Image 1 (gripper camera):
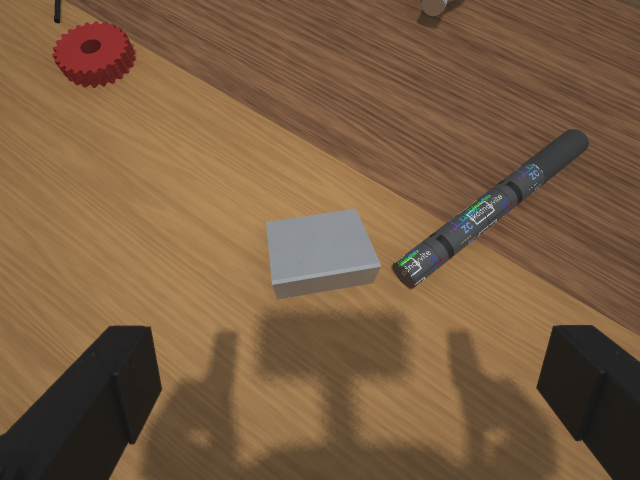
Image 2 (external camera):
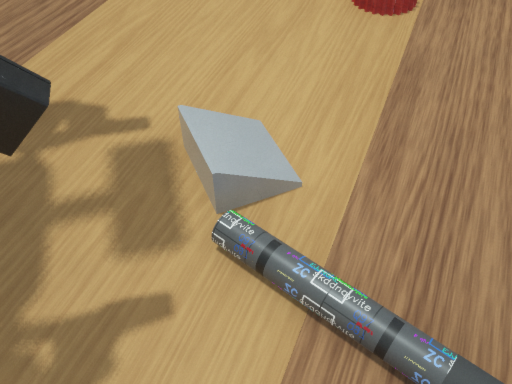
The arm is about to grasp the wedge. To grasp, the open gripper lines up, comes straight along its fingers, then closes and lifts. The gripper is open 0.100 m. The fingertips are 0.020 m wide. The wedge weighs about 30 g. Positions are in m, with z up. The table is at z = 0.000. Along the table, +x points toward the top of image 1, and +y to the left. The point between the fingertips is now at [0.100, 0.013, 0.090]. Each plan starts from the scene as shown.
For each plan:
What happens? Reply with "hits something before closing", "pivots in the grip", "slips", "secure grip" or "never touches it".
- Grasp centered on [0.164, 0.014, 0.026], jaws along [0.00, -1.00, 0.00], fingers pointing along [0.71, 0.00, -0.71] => slips
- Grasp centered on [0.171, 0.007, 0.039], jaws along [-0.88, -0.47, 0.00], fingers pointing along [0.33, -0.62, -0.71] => never touches it
